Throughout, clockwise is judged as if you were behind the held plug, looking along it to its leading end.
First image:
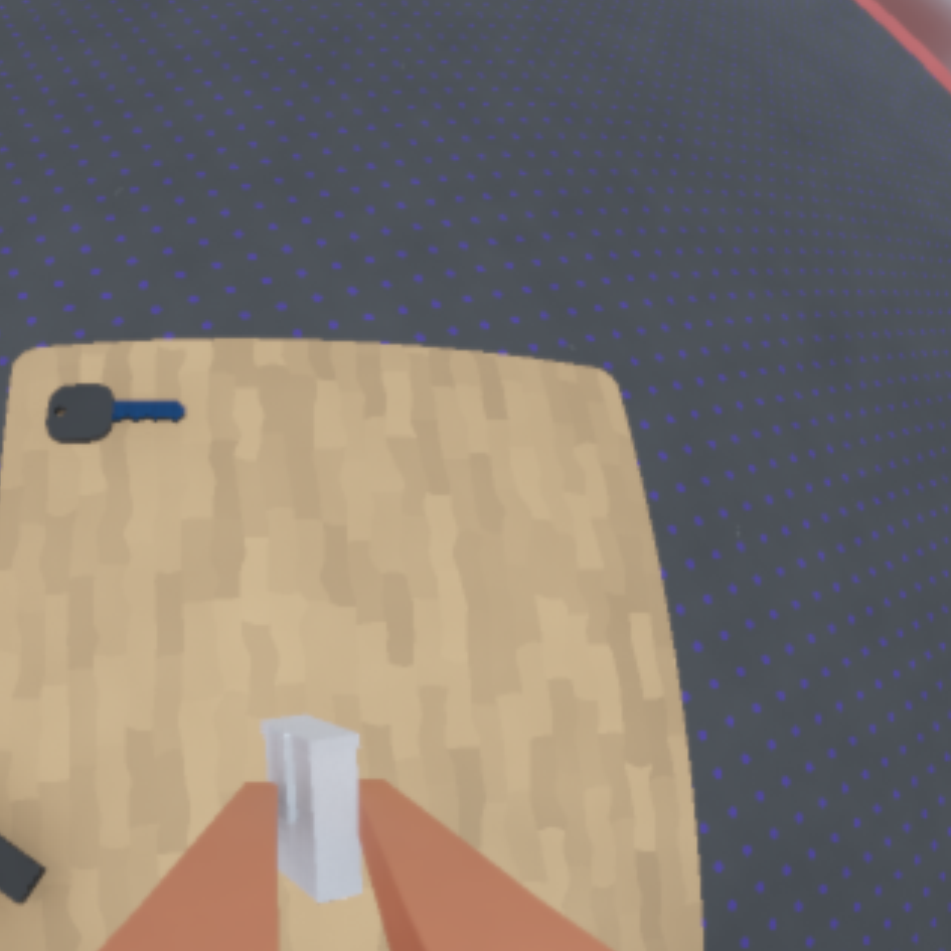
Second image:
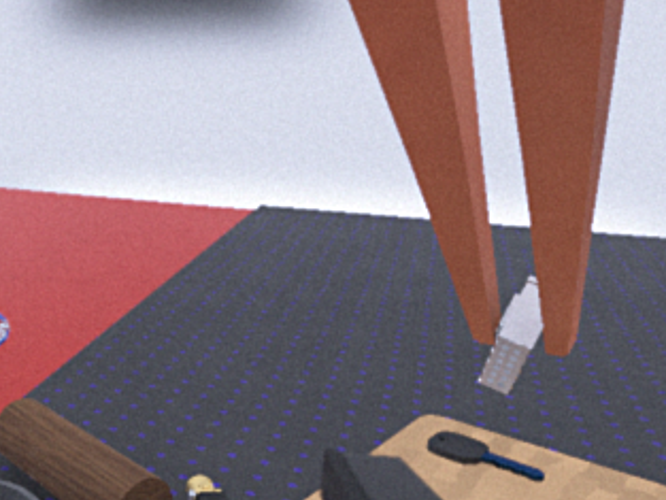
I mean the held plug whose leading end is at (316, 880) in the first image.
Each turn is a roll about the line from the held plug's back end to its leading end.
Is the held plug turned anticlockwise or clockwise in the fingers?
anticlockwise

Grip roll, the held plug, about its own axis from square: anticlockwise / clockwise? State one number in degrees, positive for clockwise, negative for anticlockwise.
-22
